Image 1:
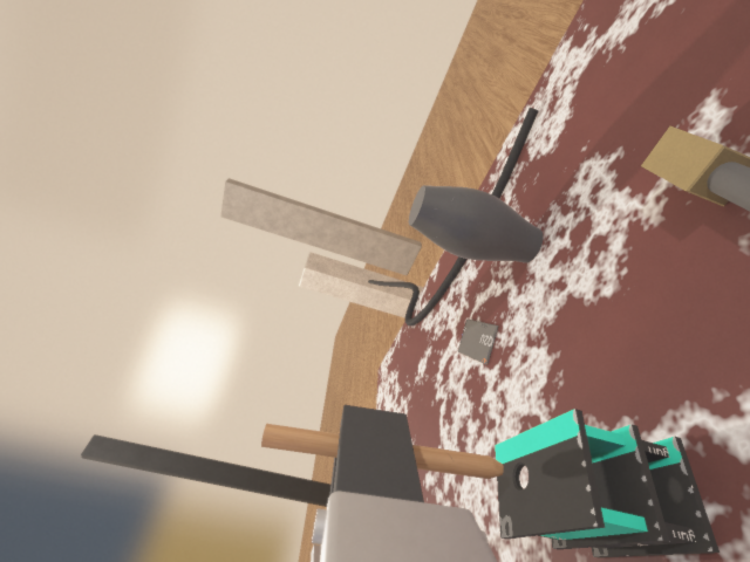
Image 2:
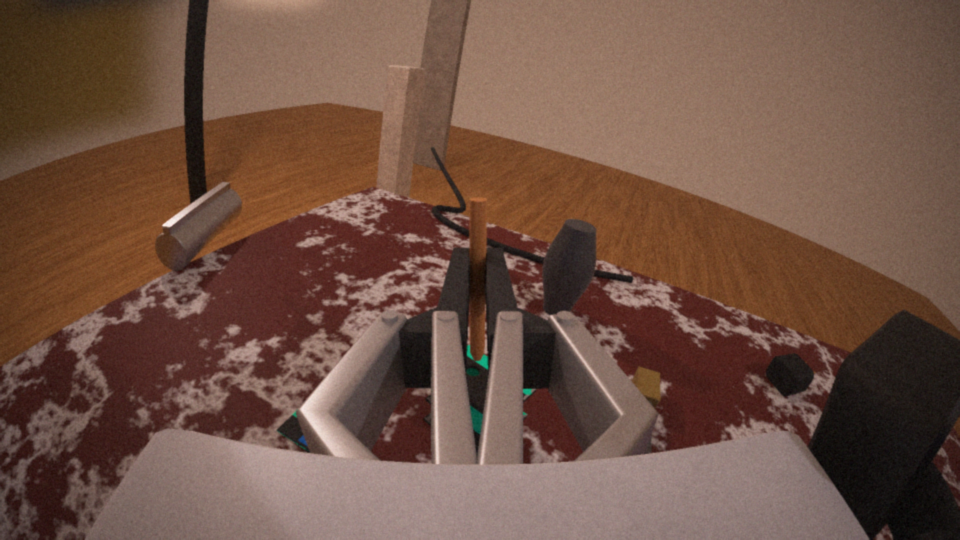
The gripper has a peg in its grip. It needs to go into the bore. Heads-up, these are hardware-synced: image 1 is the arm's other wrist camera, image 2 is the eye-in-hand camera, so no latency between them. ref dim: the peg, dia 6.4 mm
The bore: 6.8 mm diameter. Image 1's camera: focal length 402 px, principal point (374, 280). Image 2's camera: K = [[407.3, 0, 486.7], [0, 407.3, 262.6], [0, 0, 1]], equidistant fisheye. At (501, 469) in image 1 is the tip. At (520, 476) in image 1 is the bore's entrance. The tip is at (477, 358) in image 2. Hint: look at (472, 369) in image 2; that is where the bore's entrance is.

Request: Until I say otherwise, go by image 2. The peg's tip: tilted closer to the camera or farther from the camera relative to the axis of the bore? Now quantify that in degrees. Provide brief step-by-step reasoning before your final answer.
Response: Tip at (477, 358)
50 mm back along its center line: (477, 251)
If it were straight, that would be at (498, 257)
The difference has a component of 3.8 px farther from the camera
At about 1.18 px/mm, that's 3.8 / 1.18 = 3.2 mm
Its tail end leans asin(3.2 / 50) = 4° that way, so its tip points closer to the camera
Answer: 4° closer
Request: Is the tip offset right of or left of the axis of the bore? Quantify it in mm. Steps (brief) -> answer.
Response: Tip at (477, 358), bore at (472, 369)
Gap along the axis ≈ 6.9 mm
Pushed straight in, it lands at (474, 370)
Its miss has a component of 1.9 px right
Scale that way ≈ 2.25 px/mm
Offset = 1.9 / 2.25 = 0.8 mm
Answer: 0.8 mm right
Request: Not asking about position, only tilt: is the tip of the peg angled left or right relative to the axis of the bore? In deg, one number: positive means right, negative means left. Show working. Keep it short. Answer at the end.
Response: Tip at (477, 358)
50 mm back along its center line: (477, 251)
If it were straight, that would be at (498, 257)
The difference has a component of 21.3 px left
At about 2.67 px/mm, that's 21.3 / 2.67 = 8.0 mm
Its tail end leans asin(8.0 / 50) = 9° that way, so its tip points right
Answer: 9
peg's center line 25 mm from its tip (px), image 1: (418, 457)
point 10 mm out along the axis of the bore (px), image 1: (490, 469)
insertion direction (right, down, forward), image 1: [0.94, 0.29, 0.18]
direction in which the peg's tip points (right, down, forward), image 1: [0.98, 0.17, 0.06]
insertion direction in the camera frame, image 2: [-0.17, 0.87, 0.46]
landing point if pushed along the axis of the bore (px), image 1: (521, 473)
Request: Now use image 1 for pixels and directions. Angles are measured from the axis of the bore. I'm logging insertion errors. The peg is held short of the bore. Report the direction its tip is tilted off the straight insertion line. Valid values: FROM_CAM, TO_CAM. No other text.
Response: TO_CAM
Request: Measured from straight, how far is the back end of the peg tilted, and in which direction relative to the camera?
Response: 9°, away from the camera
